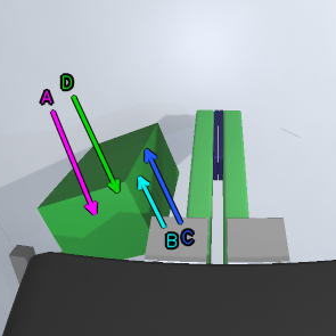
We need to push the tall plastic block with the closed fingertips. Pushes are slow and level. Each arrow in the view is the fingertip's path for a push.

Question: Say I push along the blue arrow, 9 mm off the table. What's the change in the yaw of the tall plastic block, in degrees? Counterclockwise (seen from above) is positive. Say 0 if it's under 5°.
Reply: 37
